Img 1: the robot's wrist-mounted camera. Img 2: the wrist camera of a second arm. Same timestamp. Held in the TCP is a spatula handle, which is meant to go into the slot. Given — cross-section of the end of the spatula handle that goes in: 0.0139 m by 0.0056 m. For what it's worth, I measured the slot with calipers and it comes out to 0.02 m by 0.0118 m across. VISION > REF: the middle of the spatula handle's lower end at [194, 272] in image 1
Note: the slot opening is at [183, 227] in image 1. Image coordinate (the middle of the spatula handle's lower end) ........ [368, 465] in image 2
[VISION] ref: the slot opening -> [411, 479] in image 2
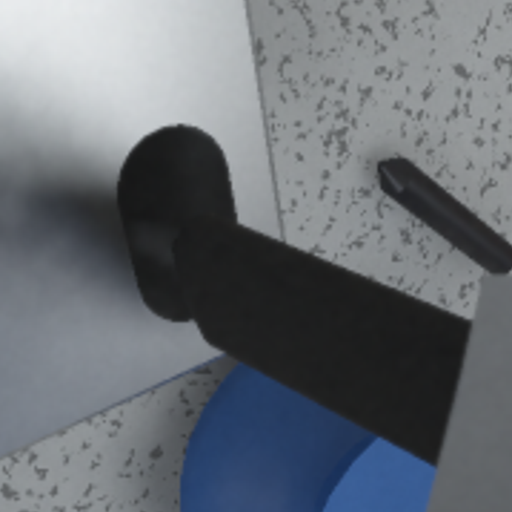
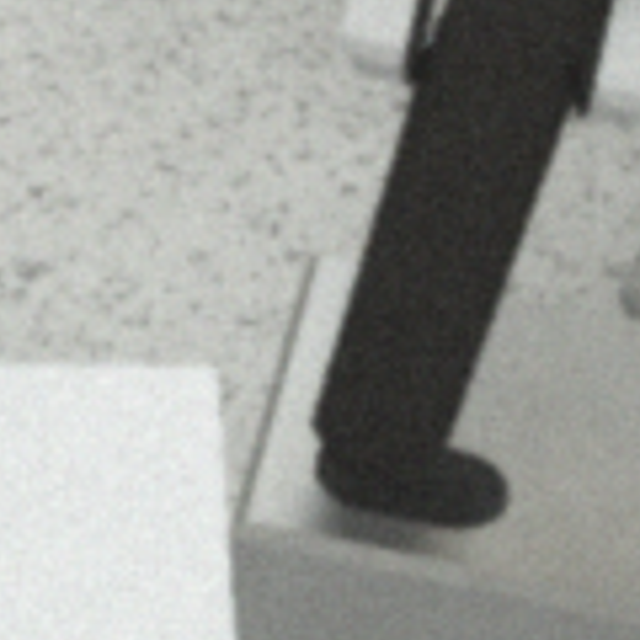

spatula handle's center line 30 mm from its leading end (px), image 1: [385, 364]
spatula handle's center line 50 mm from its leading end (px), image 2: [501, 69]
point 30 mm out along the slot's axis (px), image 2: [459, 249]
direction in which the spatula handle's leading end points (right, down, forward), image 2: [-0.16, 0.64, 0.75]
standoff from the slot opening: 0.6 mm
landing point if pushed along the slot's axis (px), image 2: [367, 469]
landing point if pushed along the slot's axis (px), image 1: [190, 270]

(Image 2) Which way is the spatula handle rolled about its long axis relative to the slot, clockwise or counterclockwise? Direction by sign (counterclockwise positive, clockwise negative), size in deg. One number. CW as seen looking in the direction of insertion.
0.1

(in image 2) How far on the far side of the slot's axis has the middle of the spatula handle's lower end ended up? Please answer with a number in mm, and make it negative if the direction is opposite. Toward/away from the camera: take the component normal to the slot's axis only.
0.3

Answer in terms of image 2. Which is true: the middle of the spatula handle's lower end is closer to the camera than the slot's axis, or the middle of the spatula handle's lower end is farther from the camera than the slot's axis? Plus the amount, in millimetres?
farther, 0.3 mm

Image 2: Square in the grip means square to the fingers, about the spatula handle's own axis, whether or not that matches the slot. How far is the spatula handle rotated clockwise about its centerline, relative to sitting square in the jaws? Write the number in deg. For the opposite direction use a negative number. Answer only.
0.0

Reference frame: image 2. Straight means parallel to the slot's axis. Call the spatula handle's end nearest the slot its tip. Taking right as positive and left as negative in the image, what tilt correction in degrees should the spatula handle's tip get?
5.6°

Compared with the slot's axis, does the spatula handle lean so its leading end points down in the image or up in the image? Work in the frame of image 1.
down

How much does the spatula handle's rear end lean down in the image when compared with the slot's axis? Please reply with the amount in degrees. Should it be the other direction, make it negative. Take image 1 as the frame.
-3.6
